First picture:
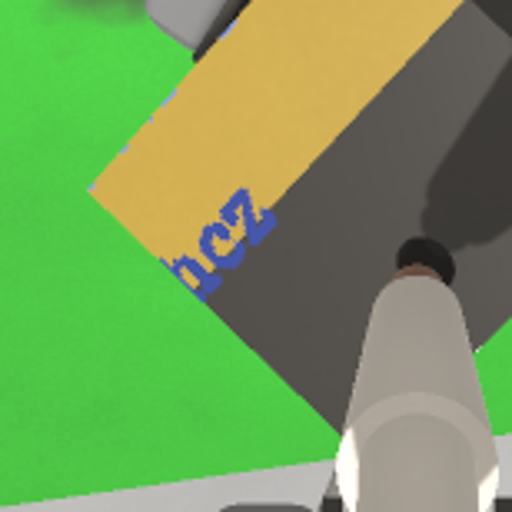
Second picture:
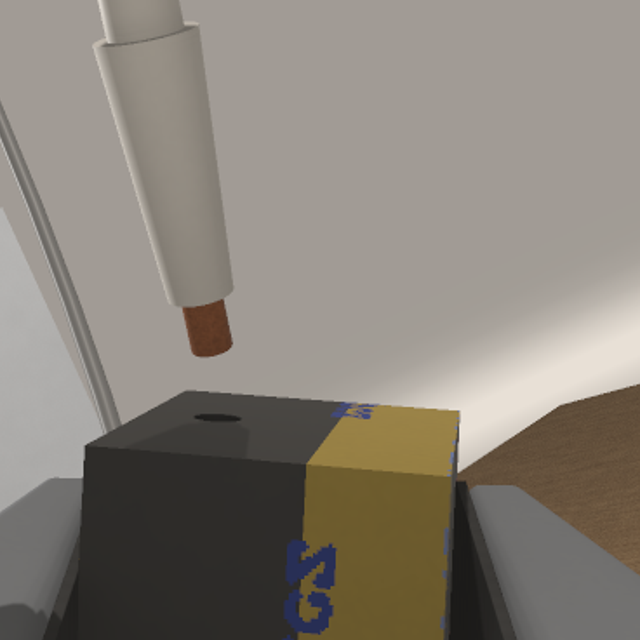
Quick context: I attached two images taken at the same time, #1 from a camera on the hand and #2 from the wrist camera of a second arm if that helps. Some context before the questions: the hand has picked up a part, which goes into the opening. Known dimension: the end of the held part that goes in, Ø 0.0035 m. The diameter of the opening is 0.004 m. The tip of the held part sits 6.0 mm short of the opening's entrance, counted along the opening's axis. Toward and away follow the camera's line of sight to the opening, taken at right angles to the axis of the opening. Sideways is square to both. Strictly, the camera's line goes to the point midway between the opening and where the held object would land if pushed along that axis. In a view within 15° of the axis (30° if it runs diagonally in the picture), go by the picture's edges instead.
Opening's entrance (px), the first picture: [425, 265]
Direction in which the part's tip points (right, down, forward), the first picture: [0.03, -0.17, 0.98]

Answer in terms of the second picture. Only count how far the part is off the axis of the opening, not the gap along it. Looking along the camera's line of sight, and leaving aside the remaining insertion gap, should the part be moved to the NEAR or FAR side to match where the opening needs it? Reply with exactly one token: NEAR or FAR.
FAR
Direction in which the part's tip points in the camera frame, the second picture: [0.18, 0.95, 0.26]

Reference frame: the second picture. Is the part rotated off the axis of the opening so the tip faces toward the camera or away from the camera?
Away

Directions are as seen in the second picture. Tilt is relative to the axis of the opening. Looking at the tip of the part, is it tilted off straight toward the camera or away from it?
Away
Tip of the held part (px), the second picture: [212, 348]
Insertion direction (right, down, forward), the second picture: [-0.05, 1.00, -0.03]
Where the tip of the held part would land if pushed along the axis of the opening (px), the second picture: [208, 421]
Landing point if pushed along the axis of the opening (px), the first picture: [448, 249]
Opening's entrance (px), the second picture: [217, 417]
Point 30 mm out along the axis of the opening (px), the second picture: [235, 65]
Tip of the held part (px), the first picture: [416, 290]
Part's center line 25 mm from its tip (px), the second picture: [150, 56]
